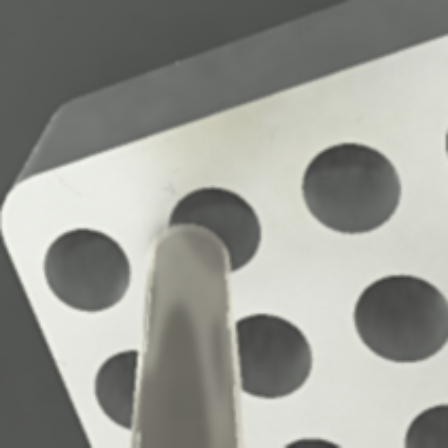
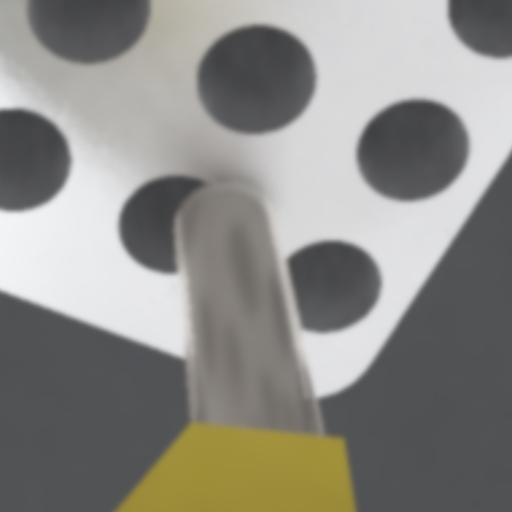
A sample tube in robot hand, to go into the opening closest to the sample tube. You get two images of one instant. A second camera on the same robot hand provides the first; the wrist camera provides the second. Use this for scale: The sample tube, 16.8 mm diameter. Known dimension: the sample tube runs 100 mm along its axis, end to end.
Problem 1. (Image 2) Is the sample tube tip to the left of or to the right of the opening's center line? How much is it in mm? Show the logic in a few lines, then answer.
Tip at [225, 224], opening at [175, 226]
Gap along the axis ≈ 0.4 mm
Pushed straight in, it lands at [225, 223]
Its miss has a component of 50.2 px to the right
Scale that way ≈ 6.13 px/mm
Offset = 50.2 / 6.13 = 8.2 mm
Final answer: right, 8.2 mm
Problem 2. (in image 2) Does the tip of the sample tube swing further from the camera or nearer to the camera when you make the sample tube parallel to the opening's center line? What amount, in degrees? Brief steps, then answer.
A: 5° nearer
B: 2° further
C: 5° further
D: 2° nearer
If it were straight, the sample tube would be seen about 30° from end-on
It's seen about 28° from end-on
Its tail end leans 30 - 28 = 2° nearer to the camera, so its tip points further from the camera
Final answer: D
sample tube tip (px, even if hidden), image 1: [188, 259]
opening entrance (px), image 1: [214, 231]
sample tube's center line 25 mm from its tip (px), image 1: [188, 332]
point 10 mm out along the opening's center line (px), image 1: [214, 255]
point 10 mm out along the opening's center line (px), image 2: [177, 257]
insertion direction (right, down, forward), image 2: [-0.11, -0.55, 0.83]
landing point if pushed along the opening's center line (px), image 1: [188, 258]
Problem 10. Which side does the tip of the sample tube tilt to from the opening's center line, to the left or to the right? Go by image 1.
left
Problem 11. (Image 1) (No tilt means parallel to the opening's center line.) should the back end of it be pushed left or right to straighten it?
left
